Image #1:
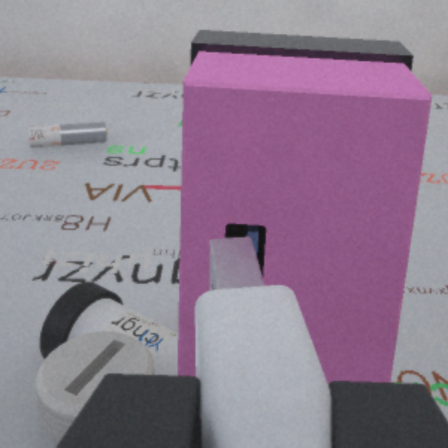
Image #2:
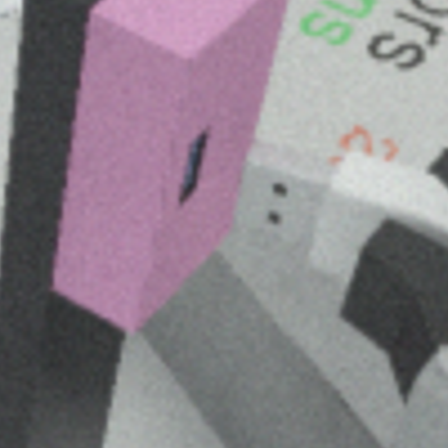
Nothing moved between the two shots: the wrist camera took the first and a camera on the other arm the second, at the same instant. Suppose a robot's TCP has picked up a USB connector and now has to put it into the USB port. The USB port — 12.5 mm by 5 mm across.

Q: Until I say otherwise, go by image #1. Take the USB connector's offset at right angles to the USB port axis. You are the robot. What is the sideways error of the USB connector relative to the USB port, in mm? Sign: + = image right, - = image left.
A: -1 mm
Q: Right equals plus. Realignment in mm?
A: 1 mm
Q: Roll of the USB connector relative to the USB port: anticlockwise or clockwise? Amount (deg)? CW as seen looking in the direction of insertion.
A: 2° anticlockwise
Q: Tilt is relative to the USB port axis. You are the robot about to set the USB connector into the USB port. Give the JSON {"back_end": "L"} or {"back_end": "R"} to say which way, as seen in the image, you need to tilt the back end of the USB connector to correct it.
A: {"back_end": "L"}
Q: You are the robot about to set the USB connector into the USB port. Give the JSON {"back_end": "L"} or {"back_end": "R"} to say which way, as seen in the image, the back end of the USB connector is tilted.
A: {"back_end": "R"}
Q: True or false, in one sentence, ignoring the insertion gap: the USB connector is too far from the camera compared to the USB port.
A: False, it is not too far from the camera.
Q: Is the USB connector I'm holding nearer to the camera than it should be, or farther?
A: It's nearer than it should be.
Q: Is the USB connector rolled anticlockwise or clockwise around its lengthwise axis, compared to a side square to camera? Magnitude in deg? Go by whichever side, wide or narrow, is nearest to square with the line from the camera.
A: 9° clockwise
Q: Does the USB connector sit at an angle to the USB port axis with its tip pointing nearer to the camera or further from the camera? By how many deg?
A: 3° further
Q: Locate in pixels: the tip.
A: (230, 286)
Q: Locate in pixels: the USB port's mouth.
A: (243, 269)
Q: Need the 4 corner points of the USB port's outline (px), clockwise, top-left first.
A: (225, 222), (266, 225), (260, 312), (221, 310)
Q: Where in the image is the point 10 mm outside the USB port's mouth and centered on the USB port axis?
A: (239, 321)
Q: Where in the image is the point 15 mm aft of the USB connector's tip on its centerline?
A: (249, 385)
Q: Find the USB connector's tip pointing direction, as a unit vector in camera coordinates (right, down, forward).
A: [-0.15, -0.25, 0.96]
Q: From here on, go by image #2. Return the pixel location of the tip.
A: (243, 180)
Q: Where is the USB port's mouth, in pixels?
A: (193, 167)
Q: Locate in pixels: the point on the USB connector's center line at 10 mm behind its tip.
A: (312, 203)
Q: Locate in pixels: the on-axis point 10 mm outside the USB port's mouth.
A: (253, 198)
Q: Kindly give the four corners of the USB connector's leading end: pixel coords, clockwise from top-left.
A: (255, 137), (243, 202), (231, 222), (243, 158)
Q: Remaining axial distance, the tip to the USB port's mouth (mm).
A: 8 mm
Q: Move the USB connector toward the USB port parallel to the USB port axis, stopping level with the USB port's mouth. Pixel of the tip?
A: (192, 154)
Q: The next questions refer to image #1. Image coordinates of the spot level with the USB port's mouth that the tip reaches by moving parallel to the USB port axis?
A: (235, 245)
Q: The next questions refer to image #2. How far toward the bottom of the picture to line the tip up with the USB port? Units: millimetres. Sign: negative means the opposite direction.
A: +2
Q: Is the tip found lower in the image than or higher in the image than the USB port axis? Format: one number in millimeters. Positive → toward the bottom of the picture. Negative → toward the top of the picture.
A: -2
